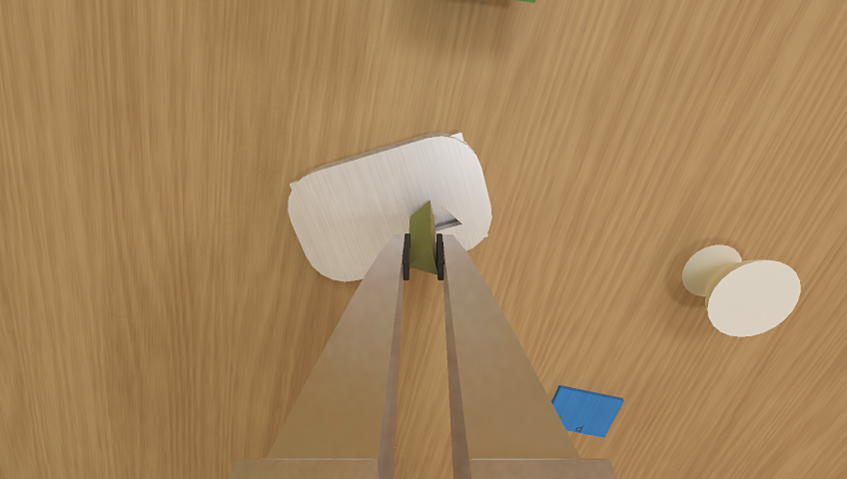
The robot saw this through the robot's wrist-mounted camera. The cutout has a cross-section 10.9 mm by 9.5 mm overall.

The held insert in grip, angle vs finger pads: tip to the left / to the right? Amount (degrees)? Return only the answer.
0 degrees
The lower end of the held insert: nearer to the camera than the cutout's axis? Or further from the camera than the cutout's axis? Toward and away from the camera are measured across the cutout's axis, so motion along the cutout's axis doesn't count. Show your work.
Tip at x=425, y=213, cutout at x=445, y=220
Gap along the axis ≈ 0.8 mm
Pushed straight in, it lands at x=425, y=213
Its miss has a component of 7.9 px nearer to the camera
Scale that way ≈ 2.59 px/mm
Offset = 7.9 / 2.59 = 3.1 mm
=> Nearer
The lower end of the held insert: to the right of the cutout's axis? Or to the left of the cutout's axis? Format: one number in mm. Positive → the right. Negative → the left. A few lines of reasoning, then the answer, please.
Tip at x=425, y=213, cutout at x=445, y=220
Gap along the axis ≈ 0.8 mm
Pushed straight in, it lands at x=425, y=213
Its miss has a component of 20.5 px to the left
Scale that way ≈ 2.74 px/mm
Offset = 20.5 / 2.74 = 7.5 mm
=> -7.5
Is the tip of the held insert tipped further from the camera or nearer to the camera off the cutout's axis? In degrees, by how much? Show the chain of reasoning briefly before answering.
If it were straight, the held insert would be seen about 18° from end-on
It's seen about 27° from end-on
Its rear end leans 27 - 18 = 9° further from the camera, so its tip points nearer to the camera
=> Nearer, 9 degrees
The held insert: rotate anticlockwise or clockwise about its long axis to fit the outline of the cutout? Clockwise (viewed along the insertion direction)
Anticlockwise
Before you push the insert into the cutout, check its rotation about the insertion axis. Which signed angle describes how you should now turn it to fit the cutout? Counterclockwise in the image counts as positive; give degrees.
+35°
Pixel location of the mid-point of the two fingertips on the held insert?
x=423, y=241
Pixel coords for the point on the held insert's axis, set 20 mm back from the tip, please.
x=425, y=242
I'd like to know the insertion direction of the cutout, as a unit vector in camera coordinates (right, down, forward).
[0.02, -0.37, 0.93]
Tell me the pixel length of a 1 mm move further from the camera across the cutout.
2.6
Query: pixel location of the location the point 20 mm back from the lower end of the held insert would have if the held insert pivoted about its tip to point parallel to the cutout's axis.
x=424, y=233
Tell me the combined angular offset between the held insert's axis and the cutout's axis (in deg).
9 degrees
